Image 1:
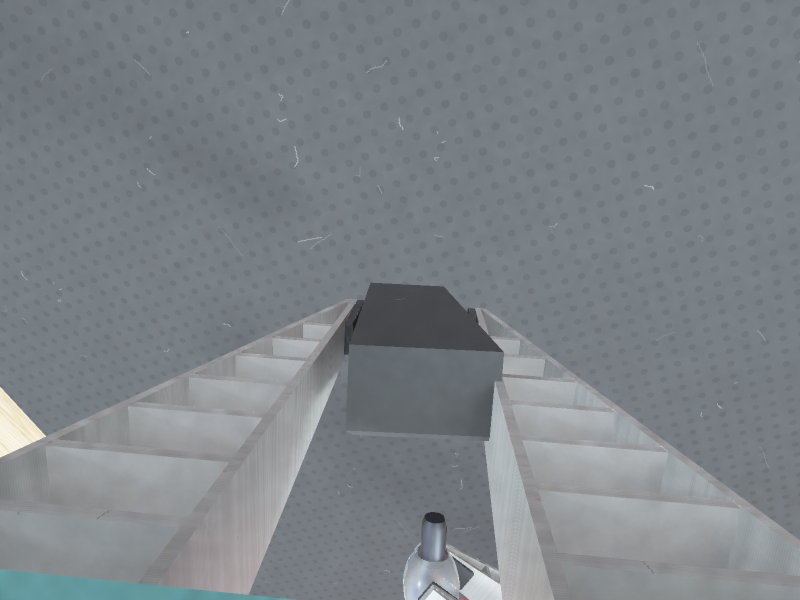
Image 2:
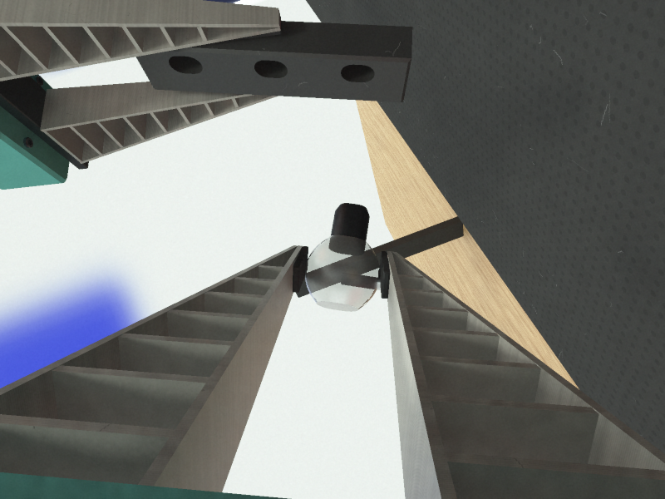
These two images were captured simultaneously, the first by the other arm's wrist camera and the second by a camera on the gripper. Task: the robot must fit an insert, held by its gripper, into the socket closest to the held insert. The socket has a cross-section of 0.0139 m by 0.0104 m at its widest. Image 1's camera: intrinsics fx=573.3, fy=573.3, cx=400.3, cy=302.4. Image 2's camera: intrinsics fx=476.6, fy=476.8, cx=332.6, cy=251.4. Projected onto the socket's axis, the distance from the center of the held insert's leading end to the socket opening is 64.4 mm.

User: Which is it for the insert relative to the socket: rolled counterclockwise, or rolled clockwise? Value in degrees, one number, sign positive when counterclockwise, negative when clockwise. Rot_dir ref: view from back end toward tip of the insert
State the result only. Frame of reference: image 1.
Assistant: 0.4

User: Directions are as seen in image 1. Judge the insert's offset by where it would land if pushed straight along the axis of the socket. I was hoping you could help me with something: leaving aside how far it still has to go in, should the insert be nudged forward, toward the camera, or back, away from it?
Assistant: forward

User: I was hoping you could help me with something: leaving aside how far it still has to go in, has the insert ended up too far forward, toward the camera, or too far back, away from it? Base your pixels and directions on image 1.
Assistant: back

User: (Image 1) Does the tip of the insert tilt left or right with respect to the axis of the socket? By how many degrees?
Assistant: 0.4° left

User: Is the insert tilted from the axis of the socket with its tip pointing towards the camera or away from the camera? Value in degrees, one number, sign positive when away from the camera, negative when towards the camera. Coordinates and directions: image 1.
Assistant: 4.9

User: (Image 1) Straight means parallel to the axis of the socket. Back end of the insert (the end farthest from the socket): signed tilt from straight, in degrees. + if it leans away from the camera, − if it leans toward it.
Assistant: -4.9°

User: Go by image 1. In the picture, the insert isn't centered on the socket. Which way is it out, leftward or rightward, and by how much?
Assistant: Rightward, 9.0 mm

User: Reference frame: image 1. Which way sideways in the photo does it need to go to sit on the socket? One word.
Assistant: left
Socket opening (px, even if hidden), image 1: [420, 340]
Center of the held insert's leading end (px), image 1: [434, 517]
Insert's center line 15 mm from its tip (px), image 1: [432, 558]
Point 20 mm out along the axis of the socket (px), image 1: [416, 397]
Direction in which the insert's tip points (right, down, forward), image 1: [0.05, -1.00, -0.04]
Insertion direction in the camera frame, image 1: [0.05, -0.99, -0.13]
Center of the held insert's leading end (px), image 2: [353, 208]
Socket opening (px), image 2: [357, 73]
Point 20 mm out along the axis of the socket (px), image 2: [354, 115]
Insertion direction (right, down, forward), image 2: [0.08, -0.94, 0.33]
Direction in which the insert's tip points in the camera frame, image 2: [0.16, -0.93, 0.32]
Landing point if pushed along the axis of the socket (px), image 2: [363, 57]
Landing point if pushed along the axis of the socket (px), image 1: [446, 340]

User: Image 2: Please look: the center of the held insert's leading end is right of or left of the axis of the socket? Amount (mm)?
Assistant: 2.0 mm right

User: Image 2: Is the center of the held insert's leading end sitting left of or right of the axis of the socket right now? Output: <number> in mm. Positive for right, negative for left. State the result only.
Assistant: 2.0

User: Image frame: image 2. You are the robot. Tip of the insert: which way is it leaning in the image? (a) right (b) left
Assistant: a

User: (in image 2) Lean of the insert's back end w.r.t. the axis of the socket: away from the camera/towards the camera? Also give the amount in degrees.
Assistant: 0.1° away
